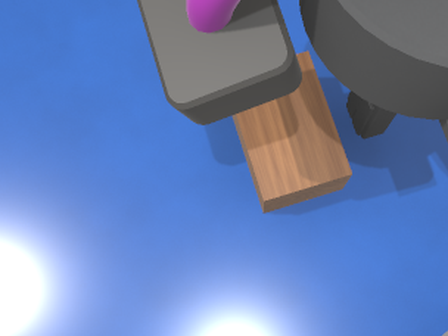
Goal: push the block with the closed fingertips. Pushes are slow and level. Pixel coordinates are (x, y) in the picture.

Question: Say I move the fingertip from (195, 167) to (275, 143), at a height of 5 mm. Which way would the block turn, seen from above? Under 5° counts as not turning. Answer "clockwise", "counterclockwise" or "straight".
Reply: straight

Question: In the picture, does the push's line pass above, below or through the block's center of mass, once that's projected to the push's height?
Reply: Through it

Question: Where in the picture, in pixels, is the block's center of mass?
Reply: (285, 134)
